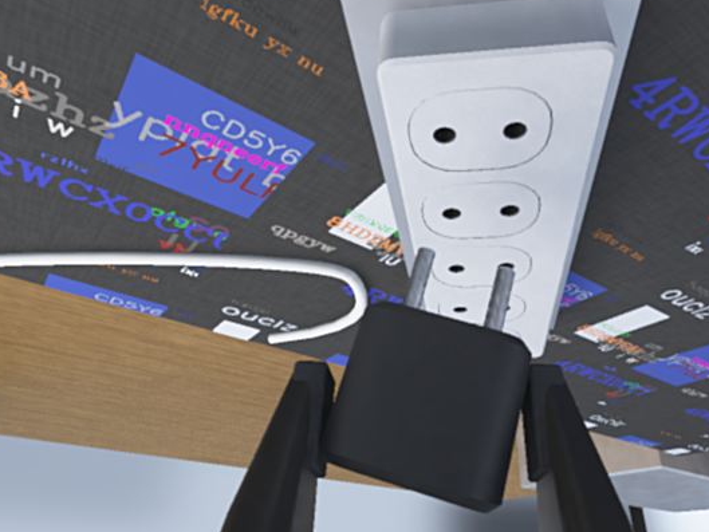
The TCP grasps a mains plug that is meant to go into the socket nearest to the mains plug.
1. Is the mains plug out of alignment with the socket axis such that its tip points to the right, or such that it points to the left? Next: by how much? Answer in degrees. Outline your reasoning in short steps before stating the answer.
Tip at (466, 259)
30 mm back along its center line: (432, 386)
If it were straight, that would be at (471, 386)
The difference has a component of 40.5 px to the left
At about 4.8 px/mm, that's 40.5 / 4.8 = 8.4 mm
Its rear end leans asin(8.4 / 30) = 16° that way, so its tip points to the right
=> Right, 16°
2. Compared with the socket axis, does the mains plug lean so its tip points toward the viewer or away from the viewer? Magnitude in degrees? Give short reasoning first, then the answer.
If it were straight, the mains plug would be seen about 59° from end-on
It's seen about 70° from end-on
Its rear end leans 70 - 59 = 11° away from the viewer, so its tip points toward the viewer
=> Toward, 11°
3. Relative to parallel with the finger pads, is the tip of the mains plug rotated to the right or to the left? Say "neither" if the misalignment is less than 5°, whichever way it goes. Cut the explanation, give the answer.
Right
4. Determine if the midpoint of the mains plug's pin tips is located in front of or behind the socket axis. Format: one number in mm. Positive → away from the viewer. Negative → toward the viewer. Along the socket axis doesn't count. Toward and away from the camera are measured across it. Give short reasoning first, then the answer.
Tip at (466, 259), socket at (479, 133)
Gap along the axis ≈ 38.6 mm
Pushed straight in, it lands at (461, 139)
Its miss has a component of 4.9 px away from the viewer
Scale that way ≈ 2.6 px/mm
Offset = 4.9 / 2.6 = 1.9 mm
=> 1.9
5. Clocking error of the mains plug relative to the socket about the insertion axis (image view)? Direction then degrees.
CW 6 deg
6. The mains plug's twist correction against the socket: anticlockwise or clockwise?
The twist correction is anticlockwise.
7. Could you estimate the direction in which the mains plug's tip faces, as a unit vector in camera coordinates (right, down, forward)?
[0.28, -0.89, 0.35]
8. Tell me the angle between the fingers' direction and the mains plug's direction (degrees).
19°
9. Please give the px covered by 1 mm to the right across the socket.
3.7
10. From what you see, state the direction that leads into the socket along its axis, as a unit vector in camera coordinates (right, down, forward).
[0.02, -0.83, 0.55]
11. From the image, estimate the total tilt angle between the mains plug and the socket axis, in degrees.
19°
